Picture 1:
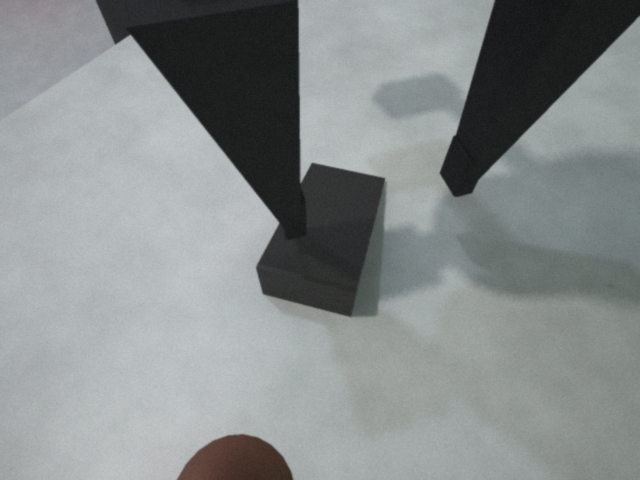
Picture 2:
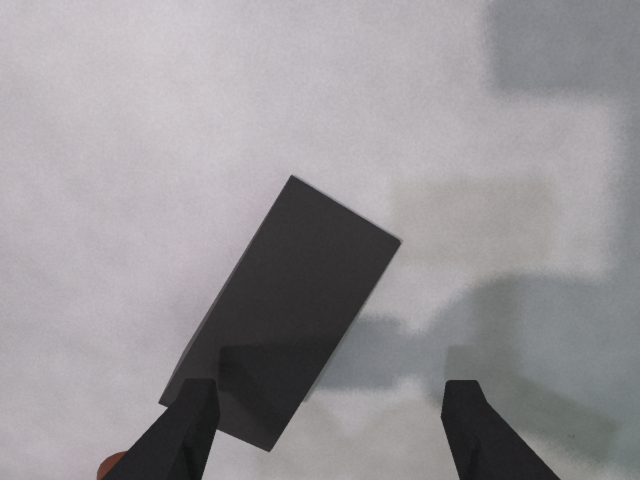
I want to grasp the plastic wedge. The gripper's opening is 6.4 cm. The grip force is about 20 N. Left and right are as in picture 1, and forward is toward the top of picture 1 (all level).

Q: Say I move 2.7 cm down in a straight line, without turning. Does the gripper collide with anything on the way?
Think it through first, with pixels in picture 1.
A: Path of the gripper's tip: (376, 202) to (369, 236)
Height above the table: 3.3 cm to 0.7 cm
After 1.2 cm, a finger hits the plastic wedge at (289, 254).
Answer: Yes.
